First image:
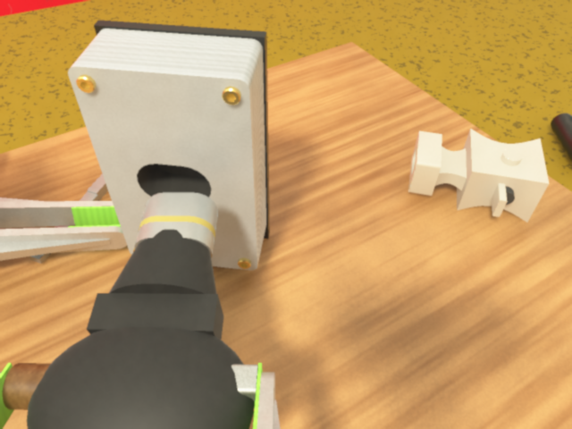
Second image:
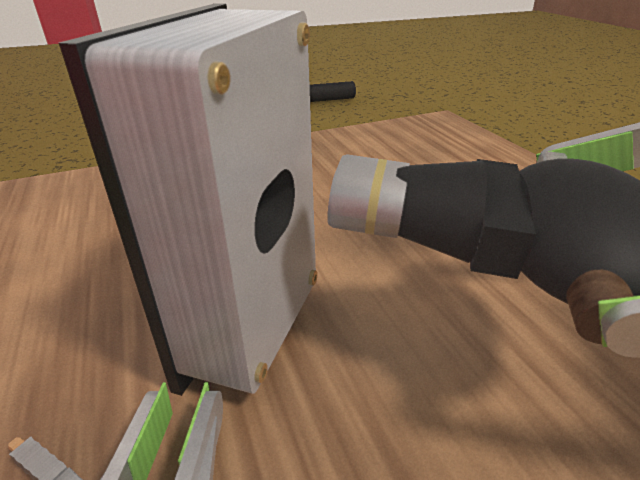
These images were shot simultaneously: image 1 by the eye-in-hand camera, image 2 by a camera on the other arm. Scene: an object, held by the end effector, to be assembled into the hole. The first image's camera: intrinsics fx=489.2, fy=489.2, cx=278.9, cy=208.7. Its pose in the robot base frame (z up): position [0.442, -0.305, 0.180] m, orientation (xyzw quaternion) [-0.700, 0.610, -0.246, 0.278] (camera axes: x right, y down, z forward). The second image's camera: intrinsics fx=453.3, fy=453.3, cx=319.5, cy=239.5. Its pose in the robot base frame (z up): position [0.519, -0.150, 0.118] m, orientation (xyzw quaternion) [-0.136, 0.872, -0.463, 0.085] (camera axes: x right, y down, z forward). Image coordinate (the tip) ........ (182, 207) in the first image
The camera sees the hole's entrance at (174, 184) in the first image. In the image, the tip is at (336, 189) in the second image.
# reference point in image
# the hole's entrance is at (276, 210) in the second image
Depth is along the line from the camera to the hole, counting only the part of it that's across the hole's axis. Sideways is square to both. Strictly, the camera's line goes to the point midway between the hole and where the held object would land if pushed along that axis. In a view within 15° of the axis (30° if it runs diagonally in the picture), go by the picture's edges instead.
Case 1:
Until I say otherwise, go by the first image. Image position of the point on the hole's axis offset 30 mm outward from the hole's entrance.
(148, 247)
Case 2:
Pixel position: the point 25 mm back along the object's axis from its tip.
(169, 269)
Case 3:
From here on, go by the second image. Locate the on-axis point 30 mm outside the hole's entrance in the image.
(383, 226)
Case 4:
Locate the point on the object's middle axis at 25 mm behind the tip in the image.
(427, 203)
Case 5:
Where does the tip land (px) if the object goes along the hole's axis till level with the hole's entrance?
(286, 182)
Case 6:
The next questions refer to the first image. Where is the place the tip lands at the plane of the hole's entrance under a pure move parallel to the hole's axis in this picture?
(193, 177)
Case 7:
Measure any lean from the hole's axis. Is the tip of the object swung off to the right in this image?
No.
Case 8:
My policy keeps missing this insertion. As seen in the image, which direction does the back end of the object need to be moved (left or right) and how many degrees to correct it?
Left, 7 degrees
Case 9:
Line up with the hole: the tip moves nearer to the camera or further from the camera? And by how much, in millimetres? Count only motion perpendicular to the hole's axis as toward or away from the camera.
7.4 mm further
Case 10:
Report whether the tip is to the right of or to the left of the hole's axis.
right
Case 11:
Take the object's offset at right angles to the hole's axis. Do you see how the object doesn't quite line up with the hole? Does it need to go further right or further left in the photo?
It needs to go further left.
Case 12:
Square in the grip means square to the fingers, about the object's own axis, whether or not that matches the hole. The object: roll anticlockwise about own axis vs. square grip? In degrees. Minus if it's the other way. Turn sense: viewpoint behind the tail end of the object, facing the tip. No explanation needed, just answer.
1
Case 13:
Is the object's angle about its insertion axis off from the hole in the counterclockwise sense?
Yes.
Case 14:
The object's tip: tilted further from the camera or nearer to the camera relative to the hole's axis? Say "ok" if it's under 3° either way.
ok
